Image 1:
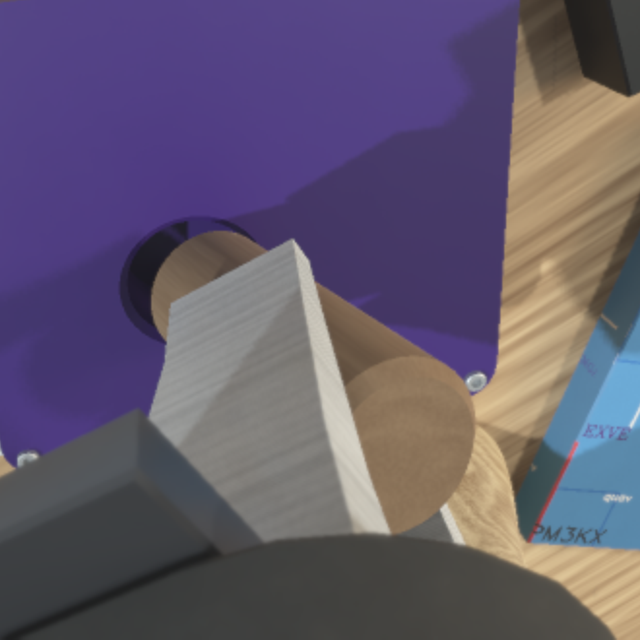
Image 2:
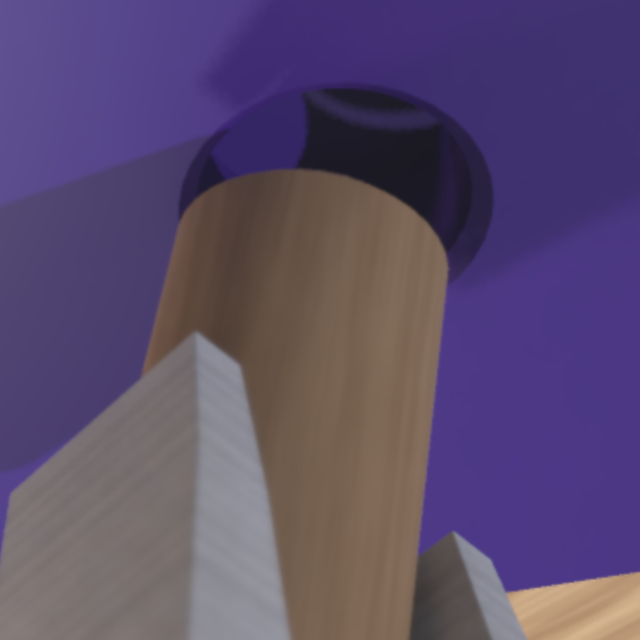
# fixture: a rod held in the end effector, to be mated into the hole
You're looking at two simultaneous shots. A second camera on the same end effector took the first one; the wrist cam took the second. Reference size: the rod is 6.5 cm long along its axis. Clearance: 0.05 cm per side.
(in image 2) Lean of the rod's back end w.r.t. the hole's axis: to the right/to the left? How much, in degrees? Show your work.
Tip at (311, 245)
20 mm back along its center line: (282, 411)
If it were straight, that would be at (324, 385)
The difference has a component of 45.6 px to the left
At about 11.18 px/mm, that's 45.6 / 11.18 = 4.1 mm
Its back end leans asin(4.1 / 20) = 12° that way, so its tip points to the right
=> 12° left
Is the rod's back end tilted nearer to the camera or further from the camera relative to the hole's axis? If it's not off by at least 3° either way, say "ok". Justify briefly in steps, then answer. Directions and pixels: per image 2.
Tip at (311, 245)
20 mm back along its center line: (282, 411)
If it were straight, that would be at (324, 385)
The difference has a component of 29.0 px further from the camera
At about 7.93 px/mm, that's 29.0 / 7.93 = 3.7 mm
Its back end leans asin(3.7 / 20) = 11° that way, so its tip points nearer to the camera
=> Further
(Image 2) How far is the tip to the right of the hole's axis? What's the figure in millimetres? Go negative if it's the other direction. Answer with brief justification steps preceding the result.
Tip at (311, 245), hole at (333, 212)
Gap along the axis ≈ 4.1 mm
Pushed straight in, it lands at (309, 219)
Its miss has a component of 24.8 px to the left
Scale that way ≈ 10.05 px/mm
Offset = 24.8 / 10.05 = 2.5 mm
=> -2.5
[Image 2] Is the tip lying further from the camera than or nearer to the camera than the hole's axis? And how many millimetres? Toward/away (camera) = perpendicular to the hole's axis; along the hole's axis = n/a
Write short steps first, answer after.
Image 2: tip at (311, 245), hole at (333, 212)
Image 1: tip at (209, 291), hole at (194, 283)
Let g be the gap along the axis, d the offset away from image 2's camera, and s the offset to the right in image 2
s ≈ -2.5 mm
In image 2 it looks 3.0 mm out along the axis: 0.62 g + 0.79 d + 0.01 s = 3.0
In image 1 it looks 2.4 mm out along the axis: 0.53 g - 0.8 d - 0.28 s = 2.4
Solving: g = 4.1 mm, d = 0.6 mm
=> 0.6 mm further
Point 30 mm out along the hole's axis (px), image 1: (222, 370)
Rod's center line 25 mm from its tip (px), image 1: (264, 338)
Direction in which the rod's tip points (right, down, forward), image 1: [-0.33, -0.20, 0.92]
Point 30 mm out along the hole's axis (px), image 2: (357, 425)
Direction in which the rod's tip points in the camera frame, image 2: [0.26, -0.75, 0.61]
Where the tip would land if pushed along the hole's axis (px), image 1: (206, 280)
